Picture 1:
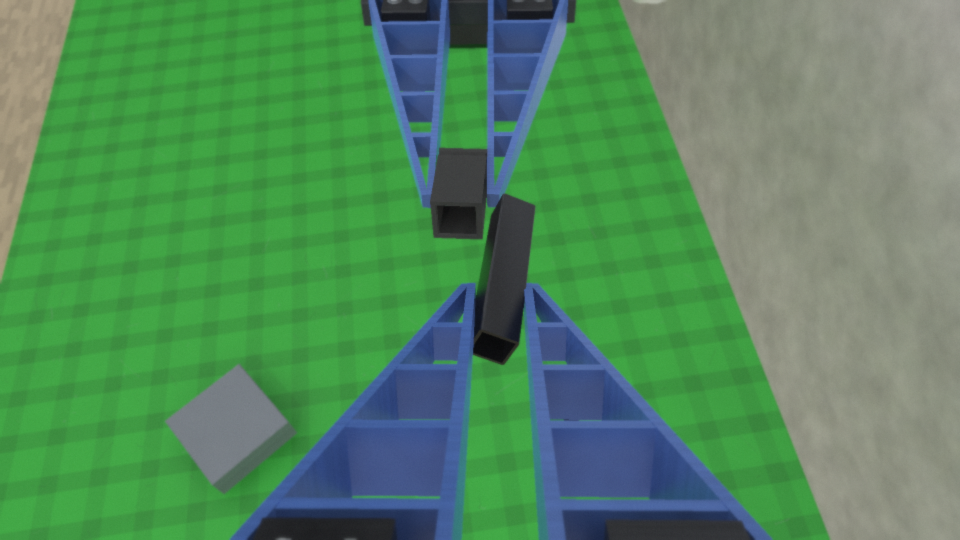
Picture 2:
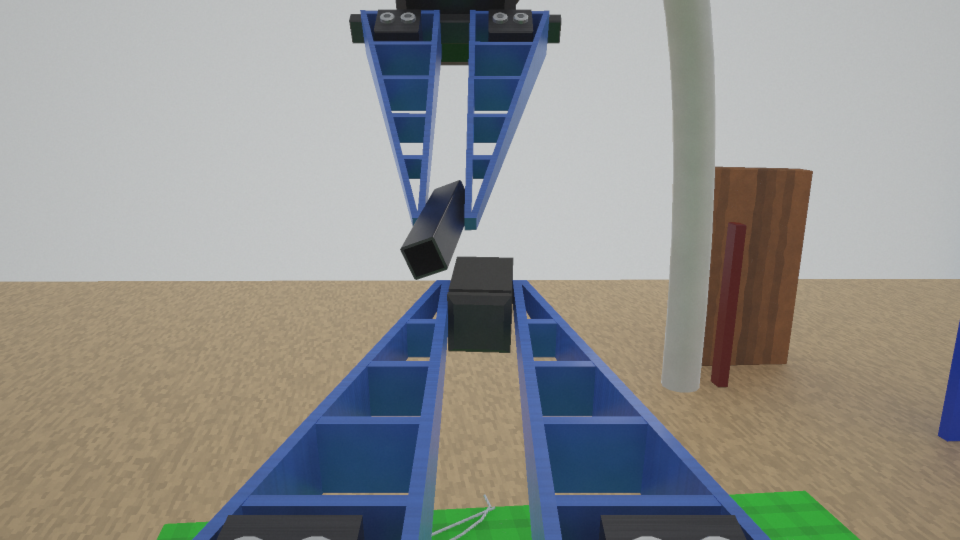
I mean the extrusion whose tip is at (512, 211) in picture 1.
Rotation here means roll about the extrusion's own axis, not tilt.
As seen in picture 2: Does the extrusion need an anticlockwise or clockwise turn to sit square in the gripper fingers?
Clockwise
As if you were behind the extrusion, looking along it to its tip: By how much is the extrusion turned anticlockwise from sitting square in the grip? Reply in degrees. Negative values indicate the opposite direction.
-23
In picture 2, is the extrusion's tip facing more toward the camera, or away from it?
Toward
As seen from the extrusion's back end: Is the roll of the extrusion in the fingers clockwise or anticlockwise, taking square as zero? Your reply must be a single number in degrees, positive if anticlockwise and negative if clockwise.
-23
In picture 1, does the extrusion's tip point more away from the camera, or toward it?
Away
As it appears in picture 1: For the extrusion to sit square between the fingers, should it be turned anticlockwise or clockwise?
Anticlockwise
